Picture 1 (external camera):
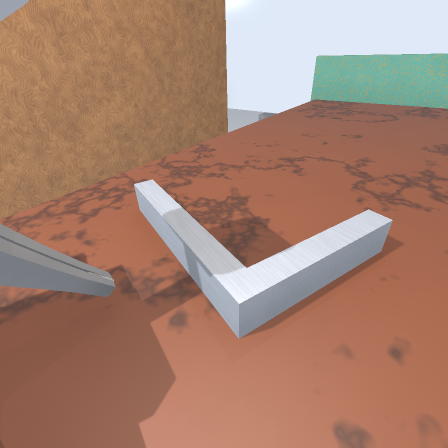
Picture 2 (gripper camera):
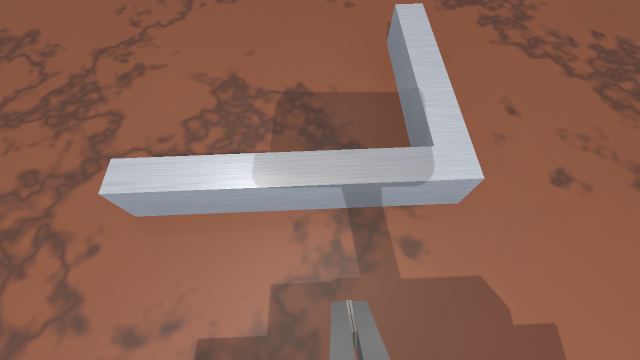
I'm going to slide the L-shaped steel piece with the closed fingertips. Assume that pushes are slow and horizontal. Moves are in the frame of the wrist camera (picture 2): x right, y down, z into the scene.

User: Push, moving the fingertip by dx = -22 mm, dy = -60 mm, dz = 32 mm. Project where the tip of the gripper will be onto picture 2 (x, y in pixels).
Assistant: [296, 157]

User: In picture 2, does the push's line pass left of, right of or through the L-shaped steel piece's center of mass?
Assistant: Left of it

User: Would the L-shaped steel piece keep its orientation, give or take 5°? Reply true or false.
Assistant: false
